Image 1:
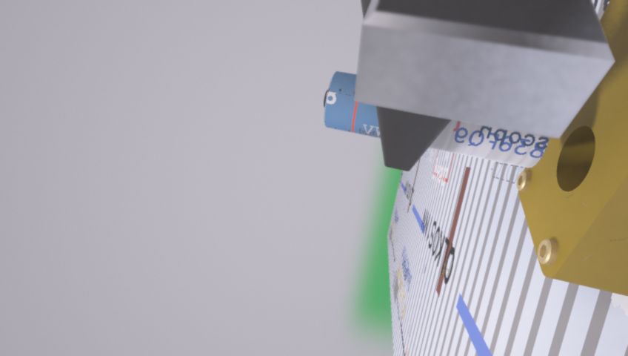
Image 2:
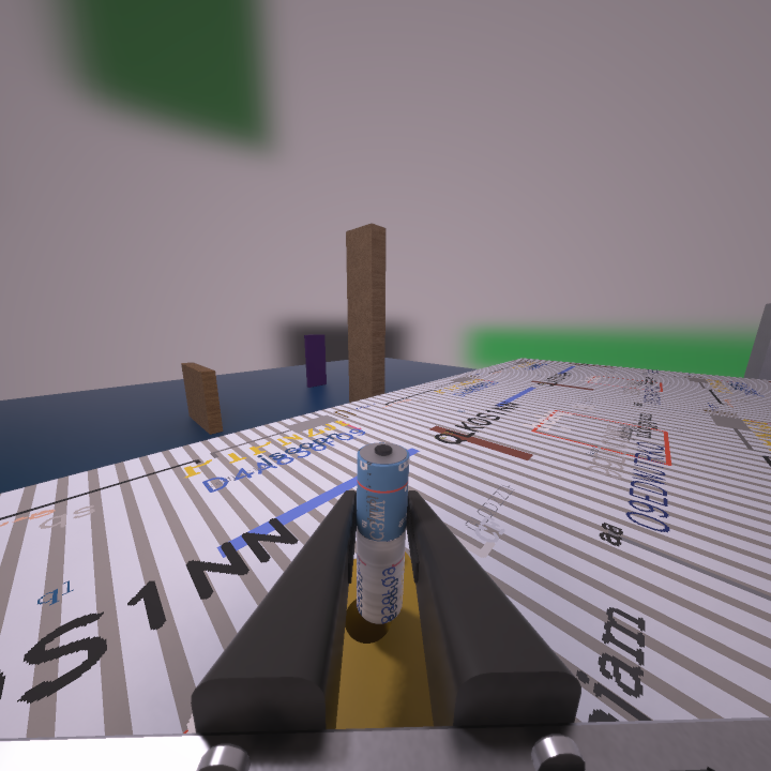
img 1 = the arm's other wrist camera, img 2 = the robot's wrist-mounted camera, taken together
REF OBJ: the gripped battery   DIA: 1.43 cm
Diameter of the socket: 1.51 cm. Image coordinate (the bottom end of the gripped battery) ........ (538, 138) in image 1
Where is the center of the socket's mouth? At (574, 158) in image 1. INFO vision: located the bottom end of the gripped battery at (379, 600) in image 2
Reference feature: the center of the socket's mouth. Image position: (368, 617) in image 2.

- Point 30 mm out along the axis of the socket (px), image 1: (439, 133)
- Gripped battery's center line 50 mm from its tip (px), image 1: (330, 99)
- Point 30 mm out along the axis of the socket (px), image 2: (367, 537)
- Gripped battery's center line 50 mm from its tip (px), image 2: (383, 452)
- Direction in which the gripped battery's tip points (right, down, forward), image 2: [-0.03, 0.98, 0.22]
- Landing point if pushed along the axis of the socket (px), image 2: (379, 620)
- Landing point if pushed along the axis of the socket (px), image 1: (574, 144)

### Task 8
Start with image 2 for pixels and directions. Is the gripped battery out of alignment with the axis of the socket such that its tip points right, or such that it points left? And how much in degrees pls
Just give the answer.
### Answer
Left, 1°

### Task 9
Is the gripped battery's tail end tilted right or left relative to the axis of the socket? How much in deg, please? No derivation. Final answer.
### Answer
Right, 1°

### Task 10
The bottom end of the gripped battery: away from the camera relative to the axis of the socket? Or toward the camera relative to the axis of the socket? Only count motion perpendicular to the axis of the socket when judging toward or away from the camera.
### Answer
Toward

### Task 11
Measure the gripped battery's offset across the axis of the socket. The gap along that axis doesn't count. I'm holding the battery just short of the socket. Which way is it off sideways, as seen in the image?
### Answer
Right.

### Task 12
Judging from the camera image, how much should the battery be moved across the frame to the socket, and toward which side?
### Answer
3.6 mm toward the left

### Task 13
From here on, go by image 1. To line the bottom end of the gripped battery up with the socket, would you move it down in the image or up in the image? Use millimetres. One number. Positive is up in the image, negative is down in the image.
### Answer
-3.2

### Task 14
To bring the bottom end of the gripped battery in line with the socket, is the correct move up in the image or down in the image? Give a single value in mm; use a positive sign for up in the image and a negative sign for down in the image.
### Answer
-3.2

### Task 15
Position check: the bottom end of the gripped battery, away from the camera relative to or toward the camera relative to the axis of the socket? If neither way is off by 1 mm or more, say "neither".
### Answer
Away

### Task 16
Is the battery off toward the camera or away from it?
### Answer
away
